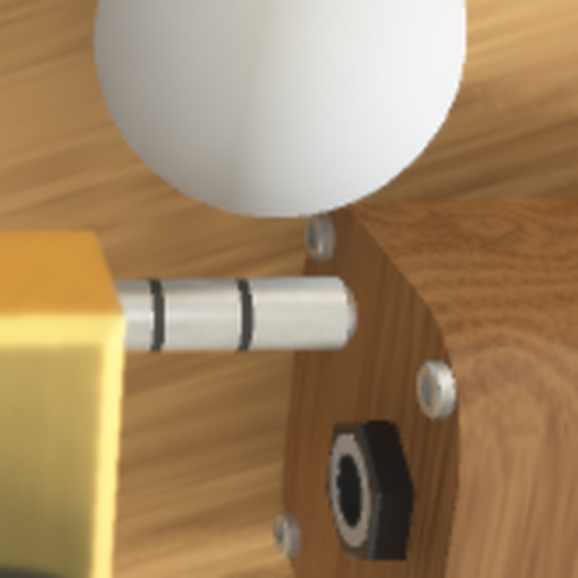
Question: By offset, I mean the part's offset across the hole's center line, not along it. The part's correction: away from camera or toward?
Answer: Away from the camera.
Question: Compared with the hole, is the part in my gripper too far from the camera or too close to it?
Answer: It's too close to the camera.
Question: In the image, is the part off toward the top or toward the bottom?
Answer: Top
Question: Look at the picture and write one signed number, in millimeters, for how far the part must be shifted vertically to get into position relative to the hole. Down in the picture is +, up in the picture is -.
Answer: +16 mm
